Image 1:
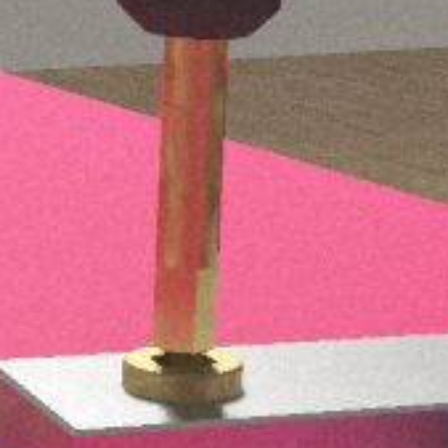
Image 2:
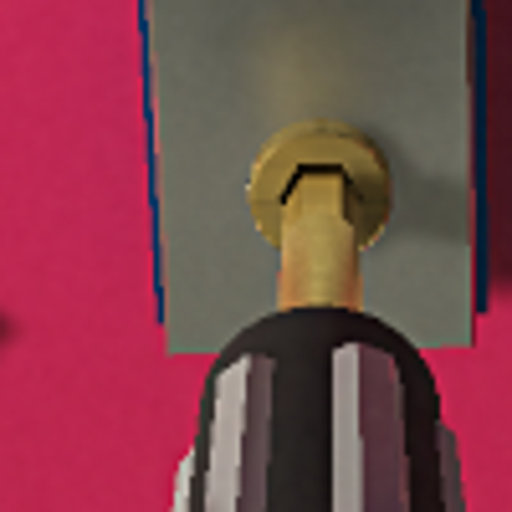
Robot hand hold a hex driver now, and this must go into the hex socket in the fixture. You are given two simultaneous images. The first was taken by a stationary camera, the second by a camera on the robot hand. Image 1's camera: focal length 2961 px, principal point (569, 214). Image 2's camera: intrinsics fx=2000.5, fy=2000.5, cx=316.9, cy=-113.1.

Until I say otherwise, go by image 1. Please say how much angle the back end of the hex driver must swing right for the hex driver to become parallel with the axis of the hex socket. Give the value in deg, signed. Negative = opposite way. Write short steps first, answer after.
Leading end at (182, 349)
30 mm back along its center line: (194, 84)
If it were straight, that would be at (194, 84)
The difference has a component of 0.0 px right
At about 9.18 px/mm, that's 0.0 / 9.18 = 0.0 mm
Its back end leans asin(0.0 / 30) = 0° that way
So: 0
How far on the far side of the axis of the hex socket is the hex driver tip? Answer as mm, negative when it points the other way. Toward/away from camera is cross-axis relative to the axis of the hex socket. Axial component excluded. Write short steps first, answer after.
Image 1: leading end at (182, 349), hex socket at (183, 359)
Image 2: leading end at (321, 204), hex socket at (320, 198)
Let g be the gap along the axis, d the offset away from image 1's camera, and s the offset to the right in image 1
s ≈ -0.1 mm
In image 1 it looks 1.2 mm out along the axis: 0.97 g + 0.25 d = 1.2
In image 2 it looks 0.1 mm across the axis (right is positive): -0.94 d + 0.33 s = 0.1
Solving: g = 1.3 mm, d = -0.1 mm
So: -0.1
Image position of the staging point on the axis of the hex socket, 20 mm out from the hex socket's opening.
(191, 184)
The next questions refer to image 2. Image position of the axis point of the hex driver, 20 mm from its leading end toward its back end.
(321, 301)
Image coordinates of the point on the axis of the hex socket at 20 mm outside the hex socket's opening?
(319, 293)
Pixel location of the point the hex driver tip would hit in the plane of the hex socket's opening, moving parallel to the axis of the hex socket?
(321, 199)
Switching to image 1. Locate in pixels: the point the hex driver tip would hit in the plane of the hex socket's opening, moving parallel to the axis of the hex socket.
(182, 360)
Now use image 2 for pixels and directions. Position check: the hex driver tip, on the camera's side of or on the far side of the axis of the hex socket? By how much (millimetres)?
far side, 0.1 mm
